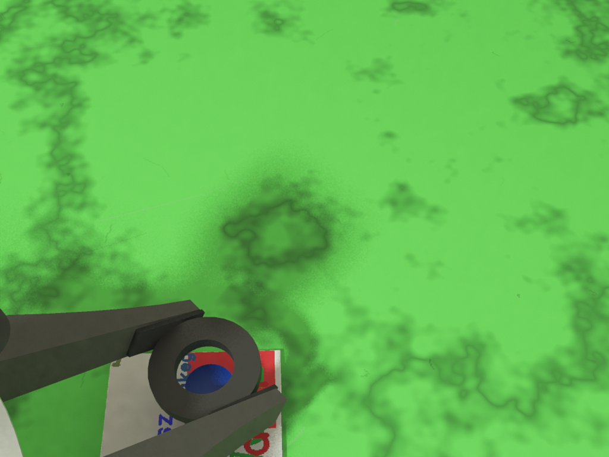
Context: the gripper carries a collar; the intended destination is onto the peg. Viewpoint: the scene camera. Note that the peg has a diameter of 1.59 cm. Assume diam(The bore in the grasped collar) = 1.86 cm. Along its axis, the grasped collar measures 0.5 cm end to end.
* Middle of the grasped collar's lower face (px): (206, 372)
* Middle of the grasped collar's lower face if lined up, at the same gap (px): (208, 374)
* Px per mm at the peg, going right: 3.2
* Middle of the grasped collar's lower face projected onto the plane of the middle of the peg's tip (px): (207, 384)
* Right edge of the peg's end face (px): (234, 381)
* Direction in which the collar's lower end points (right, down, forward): [0.03, 0.58, 0.81]

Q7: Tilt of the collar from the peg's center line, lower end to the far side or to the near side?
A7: Far side
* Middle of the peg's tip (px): (210, 385)

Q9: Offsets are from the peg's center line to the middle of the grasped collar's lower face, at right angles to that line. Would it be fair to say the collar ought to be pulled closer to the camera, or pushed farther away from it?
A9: pulled

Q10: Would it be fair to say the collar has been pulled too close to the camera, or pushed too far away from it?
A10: pushed
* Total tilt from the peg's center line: 4 degrees
